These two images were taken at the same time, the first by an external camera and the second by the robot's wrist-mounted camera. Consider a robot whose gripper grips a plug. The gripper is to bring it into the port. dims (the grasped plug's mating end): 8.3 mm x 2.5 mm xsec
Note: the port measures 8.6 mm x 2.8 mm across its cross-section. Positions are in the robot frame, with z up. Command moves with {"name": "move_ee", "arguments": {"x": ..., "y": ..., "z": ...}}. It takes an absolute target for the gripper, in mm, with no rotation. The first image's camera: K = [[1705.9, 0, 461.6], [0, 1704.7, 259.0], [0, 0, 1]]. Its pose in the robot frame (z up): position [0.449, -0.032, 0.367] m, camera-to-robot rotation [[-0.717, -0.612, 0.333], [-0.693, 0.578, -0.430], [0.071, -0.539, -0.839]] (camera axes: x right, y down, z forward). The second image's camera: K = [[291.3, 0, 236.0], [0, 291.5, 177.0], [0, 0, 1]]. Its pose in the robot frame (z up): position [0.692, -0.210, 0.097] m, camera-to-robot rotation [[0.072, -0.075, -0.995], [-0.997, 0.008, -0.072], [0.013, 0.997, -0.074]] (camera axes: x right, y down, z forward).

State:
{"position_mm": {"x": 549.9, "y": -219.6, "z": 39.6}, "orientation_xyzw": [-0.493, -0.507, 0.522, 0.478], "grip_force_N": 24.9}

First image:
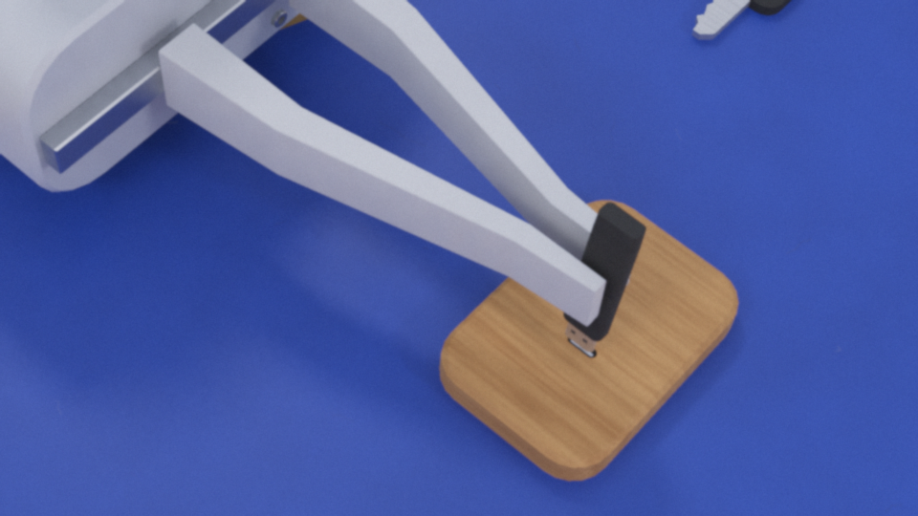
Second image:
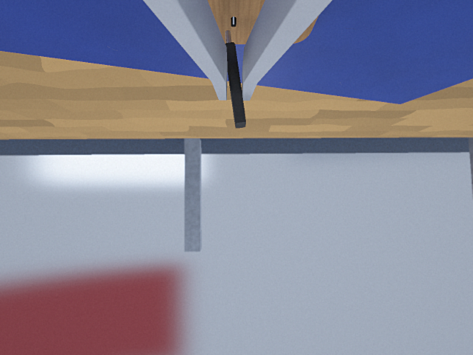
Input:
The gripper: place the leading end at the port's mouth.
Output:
{"name": "move_ee", "arguments": {"x": 550.4, "y": -222.5, "z": 33.2}}
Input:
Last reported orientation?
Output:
[-0.493, -0.507, 0.522, 0.478]
